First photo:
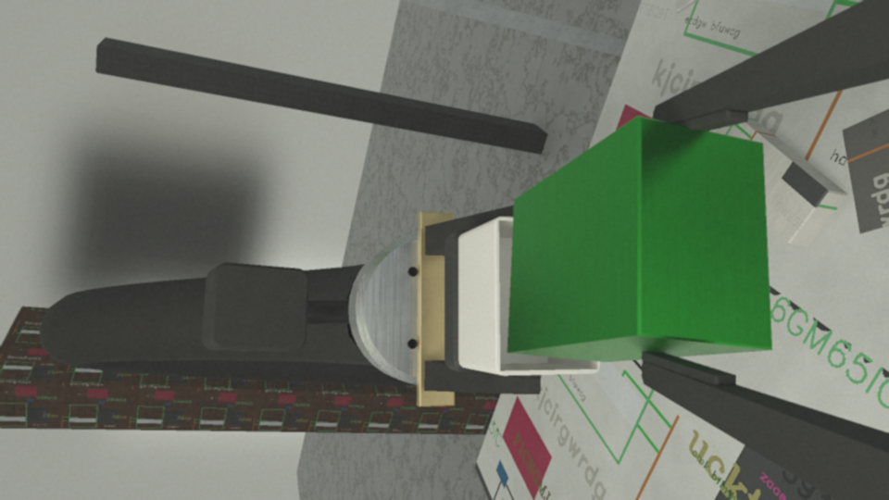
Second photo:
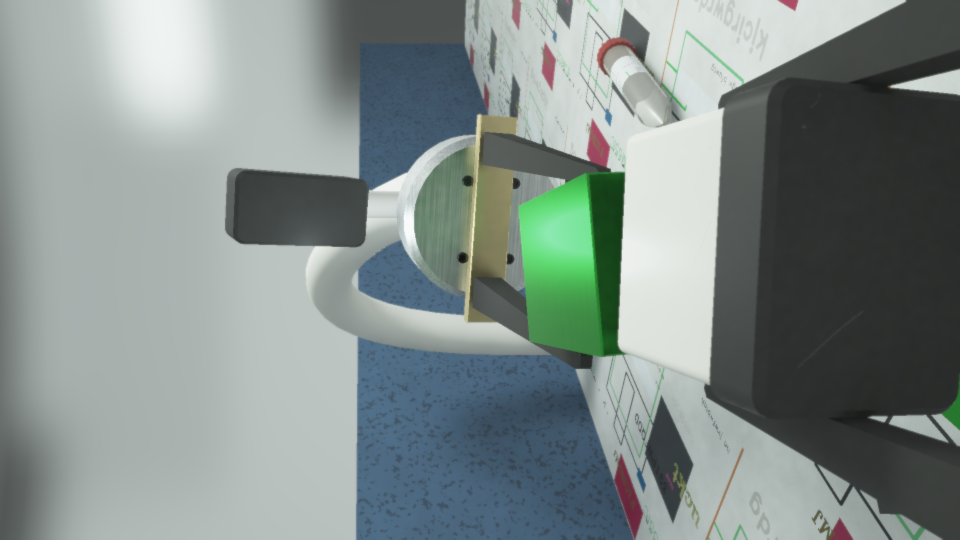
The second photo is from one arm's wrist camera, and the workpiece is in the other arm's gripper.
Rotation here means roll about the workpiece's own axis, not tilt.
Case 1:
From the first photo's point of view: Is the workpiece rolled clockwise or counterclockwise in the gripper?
Clockwise

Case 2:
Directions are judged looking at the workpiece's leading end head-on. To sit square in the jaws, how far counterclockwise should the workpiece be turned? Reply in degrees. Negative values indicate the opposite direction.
-6

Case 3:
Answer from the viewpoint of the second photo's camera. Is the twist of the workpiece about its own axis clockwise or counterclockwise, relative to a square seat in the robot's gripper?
Counterclockwise
